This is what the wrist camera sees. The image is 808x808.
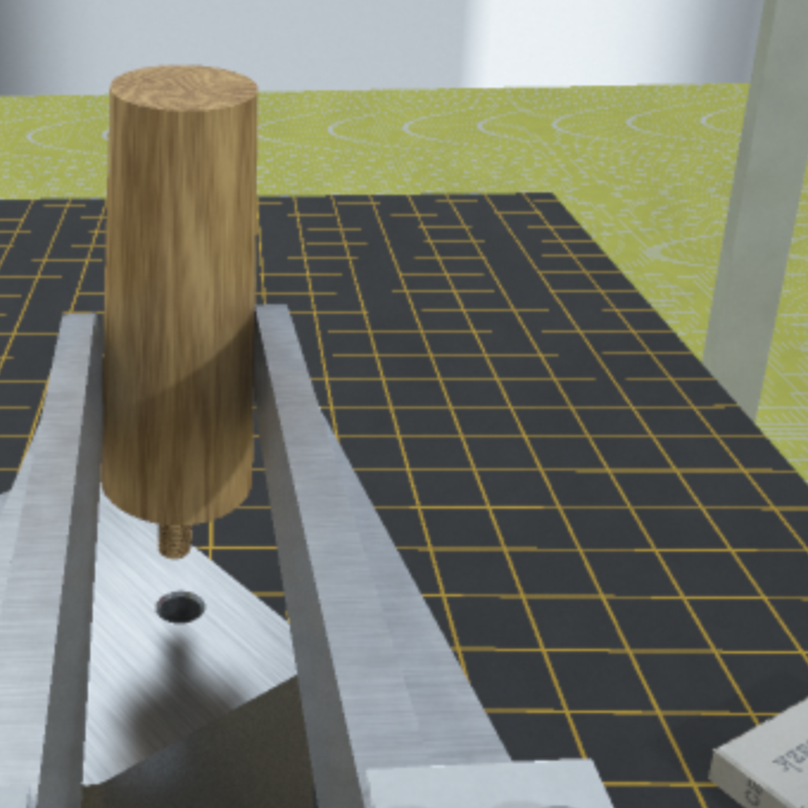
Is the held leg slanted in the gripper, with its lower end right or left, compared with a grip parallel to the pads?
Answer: Left

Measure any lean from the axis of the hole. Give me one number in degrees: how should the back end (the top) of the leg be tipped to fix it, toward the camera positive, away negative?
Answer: -5°

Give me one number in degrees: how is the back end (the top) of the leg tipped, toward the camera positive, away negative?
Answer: +5°

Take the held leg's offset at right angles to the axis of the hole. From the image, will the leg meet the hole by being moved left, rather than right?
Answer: No

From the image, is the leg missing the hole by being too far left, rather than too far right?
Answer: Yes

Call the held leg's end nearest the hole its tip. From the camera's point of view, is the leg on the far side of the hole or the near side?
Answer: The far side

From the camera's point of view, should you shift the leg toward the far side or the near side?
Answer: The near side

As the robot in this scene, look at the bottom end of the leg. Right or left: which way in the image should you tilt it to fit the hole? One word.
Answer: right

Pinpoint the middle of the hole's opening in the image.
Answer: [180, 607]

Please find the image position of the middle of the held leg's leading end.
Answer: [174, 548]

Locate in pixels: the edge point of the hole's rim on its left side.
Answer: [159, 607]

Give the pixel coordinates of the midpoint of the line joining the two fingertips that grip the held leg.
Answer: [176, 345]

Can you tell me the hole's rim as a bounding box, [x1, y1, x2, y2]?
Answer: [159, 593, 201, 621]

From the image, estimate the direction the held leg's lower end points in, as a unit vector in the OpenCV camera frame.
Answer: [-0.01, 0.88, 0.47]

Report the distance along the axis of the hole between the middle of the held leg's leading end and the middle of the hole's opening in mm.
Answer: 10.1 mm

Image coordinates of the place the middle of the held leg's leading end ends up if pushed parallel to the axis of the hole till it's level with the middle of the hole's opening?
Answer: [175, 595]
